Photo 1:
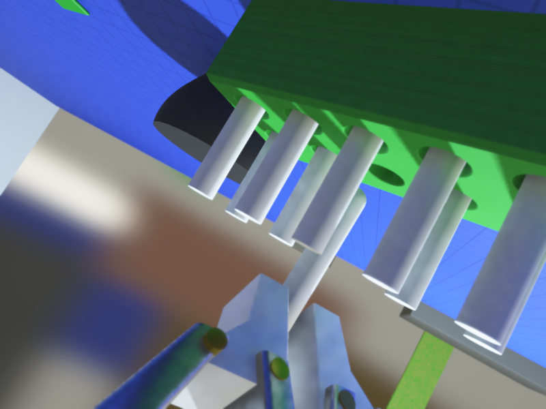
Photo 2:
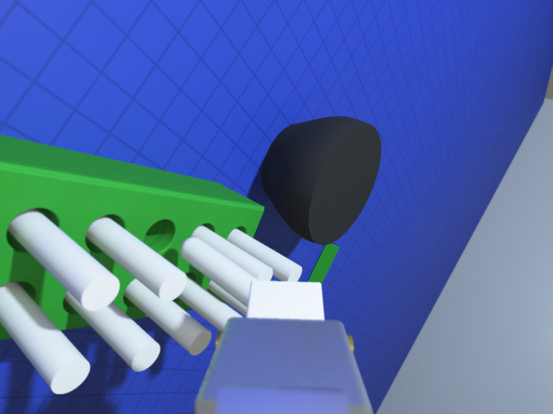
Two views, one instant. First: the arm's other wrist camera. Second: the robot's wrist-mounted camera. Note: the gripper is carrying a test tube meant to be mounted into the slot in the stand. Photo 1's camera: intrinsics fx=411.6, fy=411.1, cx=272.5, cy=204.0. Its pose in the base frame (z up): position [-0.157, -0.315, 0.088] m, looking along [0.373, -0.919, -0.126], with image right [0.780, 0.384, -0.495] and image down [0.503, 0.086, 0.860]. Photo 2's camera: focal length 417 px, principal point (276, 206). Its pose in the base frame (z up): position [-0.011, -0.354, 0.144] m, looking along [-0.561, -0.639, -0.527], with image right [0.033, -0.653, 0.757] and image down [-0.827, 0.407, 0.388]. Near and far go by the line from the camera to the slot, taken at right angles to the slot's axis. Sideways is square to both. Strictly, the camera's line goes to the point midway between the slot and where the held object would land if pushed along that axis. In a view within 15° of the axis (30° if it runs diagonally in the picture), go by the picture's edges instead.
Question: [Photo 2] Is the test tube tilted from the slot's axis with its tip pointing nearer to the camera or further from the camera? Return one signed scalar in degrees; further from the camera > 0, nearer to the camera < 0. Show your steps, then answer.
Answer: Tip at (185, 244)
20 mm back along its center line: (228, 276)
If it were straight, that would be at (228, 273)
The difference has a component of 1.6 px further from the camera
At about 1.84 px/mm, that's 1.6 / 1.84 = 0.9 mm
Its tail end leans asin(0.9 / 20) = 3° that way, so its tip points nearer to the camera
Answer: -3
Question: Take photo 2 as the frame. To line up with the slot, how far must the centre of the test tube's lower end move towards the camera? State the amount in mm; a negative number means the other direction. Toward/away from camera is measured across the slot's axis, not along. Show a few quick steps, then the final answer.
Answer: Photo 2: tip at (185, 244), slot at (160, 236)
Photo 1: tip at (358, 188), slot at (384, 175)
Let g be the gap along the axis, d the offset away from photo 2's camera, and s the offset downward in photo 2
s ≈ -2.5 mm
In photo 2 it looks 7.5 mm out along the axis: 0.73 g + 0.68 d + 0.01 s = 7.5
In photo 1 it looks -4.5 mm across the axis (right is positive): -1.0 d - 0.02 s = -4.5
Solving: g = 6.1 mm, d = 4.6 mm
Answer: 4.6
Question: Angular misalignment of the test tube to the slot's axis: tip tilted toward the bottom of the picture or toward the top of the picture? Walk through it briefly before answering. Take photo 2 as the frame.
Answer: Tip at (185, 244)
20 mm back along its center line: (228, 276)
If it were straight, that would be at (228, 273)
The difference has a component of 1.9 px toward the bottom of the picture
At about 3.47 px/mm, that's 1.9 / 3.47 = 0.5 mm
Its tail end leans asin(0.5 / 20) = 1° that way, so its tip points toward the top of the picture
Answer: Up
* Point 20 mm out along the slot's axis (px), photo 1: (350, 237)
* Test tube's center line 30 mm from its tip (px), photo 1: (304, 277)
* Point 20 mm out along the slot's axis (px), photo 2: (202, 266)
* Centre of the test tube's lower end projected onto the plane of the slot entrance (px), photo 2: (173, 236)
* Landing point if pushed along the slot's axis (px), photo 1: (368, 170)
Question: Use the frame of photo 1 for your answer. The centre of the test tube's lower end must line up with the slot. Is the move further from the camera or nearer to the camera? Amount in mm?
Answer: Nearer, 2.7 mm
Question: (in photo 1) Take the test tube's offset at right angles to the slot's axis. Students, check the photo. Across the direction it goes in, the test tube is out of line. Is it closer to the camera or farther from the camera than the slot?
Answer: Farther
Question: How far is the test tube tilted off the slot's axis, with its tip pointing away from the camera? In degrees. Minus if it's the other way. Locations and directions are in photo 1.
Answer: 1
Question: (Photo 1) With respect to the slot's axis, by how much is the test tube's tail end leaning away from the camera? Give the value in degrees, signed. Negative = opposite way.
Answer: -1
